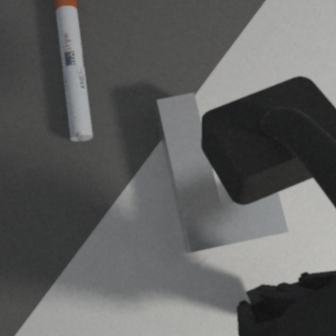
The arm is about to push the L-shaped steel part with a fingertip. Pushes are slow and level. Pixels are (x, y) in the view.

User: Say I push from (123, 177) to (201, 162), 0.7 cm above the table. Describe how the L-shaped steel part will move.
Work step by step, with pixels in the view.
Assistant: In the view, it goes mostly right.
The center of mass is at (206, 186).
The push's line passes above the center of mass.
Pushing right, above the center of mass, turns it clockwise.
Answer: It slides, and turns clockwise by about 30° (seen from above).
